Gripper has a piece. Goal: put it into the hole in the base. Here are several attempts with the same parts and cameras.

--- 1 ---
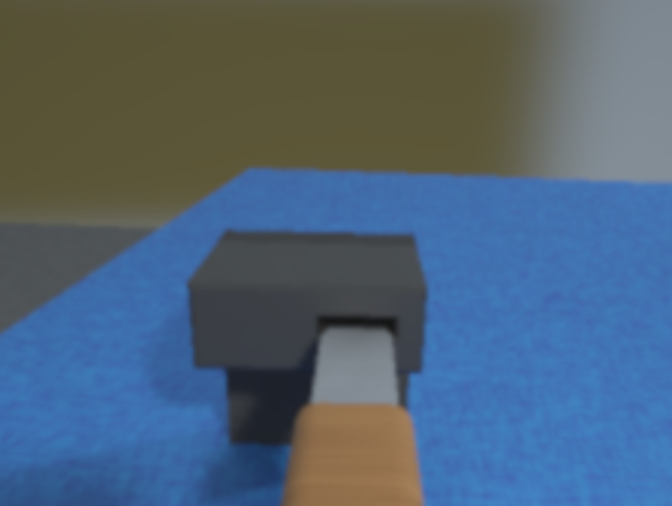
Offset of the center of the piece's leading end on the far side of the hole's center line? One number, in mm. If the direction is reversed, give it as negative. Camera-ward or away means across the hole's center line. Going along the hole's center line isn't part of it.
0.0

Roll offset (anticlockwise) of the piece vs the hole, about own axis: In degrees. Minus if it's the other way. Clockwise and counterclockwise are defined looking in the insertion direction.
0

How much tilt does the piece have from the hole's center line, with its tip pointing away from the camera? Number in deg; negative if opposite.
0

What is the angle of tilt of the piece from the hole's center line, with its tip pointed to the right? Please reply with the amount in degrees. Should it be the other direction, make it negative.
0
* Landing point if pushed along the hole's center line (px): (356, 327)

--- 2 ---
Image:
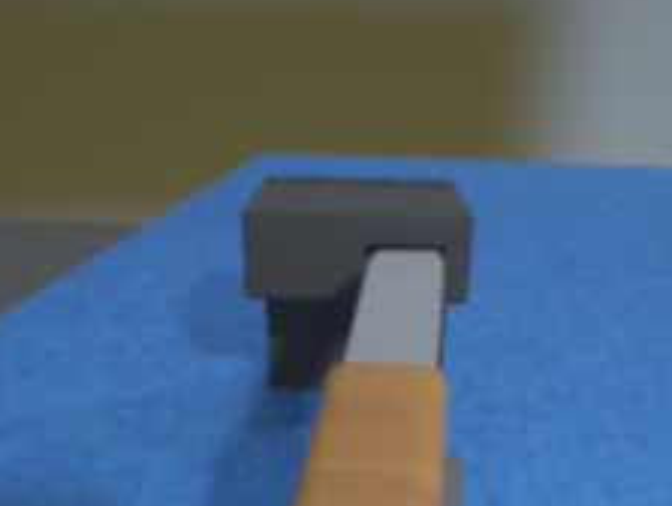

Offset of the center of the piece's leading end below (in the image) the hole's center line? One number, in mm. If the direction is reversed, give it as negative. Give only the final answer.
-5.5

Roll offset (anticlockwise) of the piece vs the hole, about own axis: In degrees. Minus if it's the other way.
2

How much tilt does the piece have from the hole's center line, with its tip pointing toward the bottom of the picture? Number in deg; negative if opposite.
-10

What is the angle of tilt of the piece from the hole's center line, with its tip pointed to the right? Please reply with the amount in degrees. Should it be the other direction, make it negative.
6
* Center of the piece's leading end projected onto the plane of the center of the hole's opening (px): (404, 236)

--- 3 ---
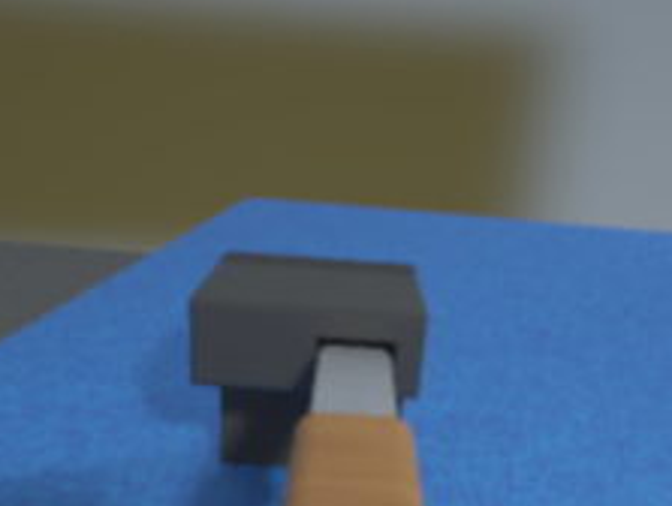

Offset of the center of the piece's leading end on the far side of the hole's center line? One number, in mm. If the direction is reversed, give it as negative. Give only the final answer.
-0.7

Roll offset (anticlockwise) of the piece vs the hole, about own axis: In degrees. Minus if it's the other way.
0

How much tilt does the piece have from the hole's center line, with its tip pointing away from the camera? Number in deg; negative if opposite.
0

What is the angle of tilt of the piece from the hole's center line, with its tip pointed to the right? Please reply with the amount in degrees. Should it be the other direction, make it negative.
0
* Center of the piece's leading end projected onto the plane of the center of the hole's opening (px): (355, 348)

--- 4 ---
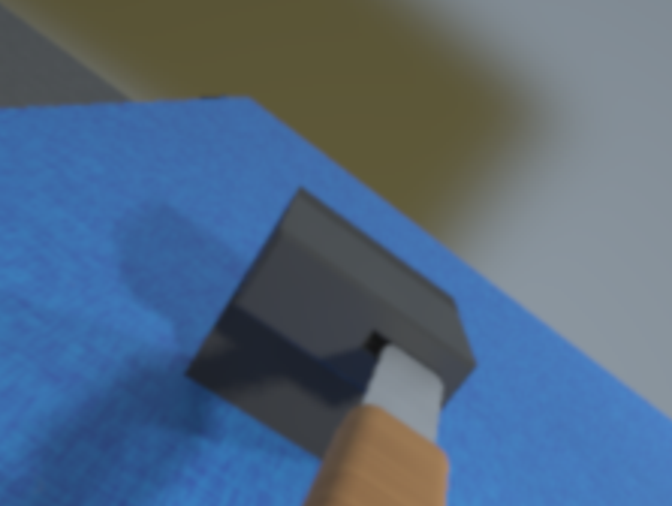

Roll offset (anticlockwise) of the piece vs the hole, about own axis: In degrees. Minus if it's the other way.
2

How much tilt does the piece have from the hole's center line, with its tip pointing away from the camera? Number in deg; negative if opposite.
5

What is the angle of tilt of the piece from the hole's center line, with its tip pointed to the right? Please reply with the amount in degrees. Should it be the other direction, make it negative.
6
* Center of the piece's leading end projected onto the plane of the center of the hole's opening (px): (414, 360)

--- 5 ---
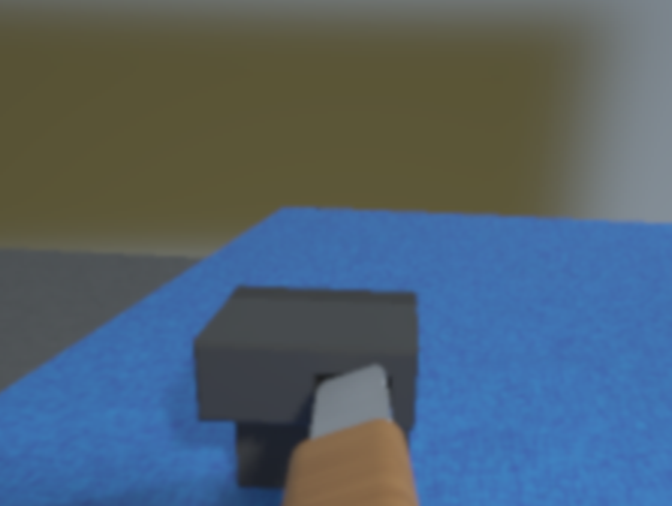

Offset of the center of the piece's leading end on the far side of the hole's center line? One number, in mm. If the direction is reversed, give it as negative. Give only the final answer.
-5.3

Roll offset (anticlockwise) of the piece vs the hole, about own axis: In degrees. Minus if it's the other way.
20

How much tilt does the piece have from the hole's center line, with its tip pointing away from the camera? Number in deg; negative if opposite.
4

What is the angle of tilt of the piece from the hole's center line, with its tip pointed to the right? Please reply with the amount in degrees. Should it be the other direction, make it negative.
-3
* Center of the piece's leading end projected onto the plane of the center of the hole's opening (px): (352, 367)

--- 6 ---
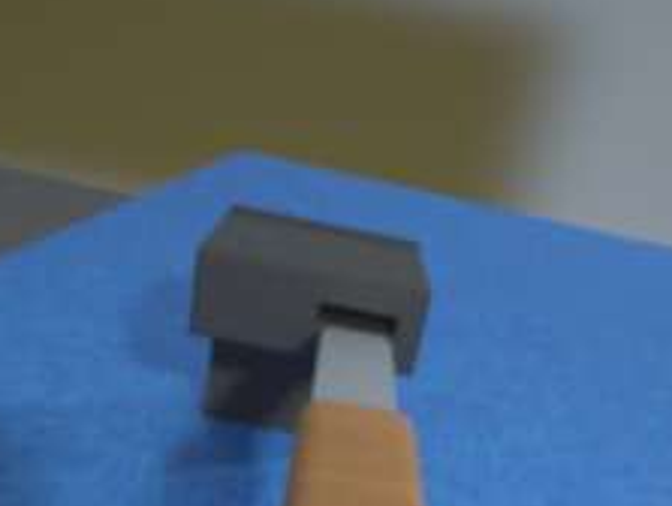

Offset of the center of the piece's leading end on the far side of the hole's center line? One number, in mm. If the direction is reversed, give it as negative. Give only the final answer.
1.6

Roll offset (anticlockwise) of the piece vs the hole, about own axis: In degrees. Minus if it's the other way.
0

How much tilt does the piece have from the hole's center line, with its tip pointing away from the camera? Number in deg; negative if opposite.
0

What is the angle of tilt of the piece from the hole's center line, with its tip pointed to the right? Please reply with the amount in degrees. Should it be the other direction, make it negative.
0
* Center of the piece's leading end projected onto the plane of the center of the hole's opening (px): (356, 326)
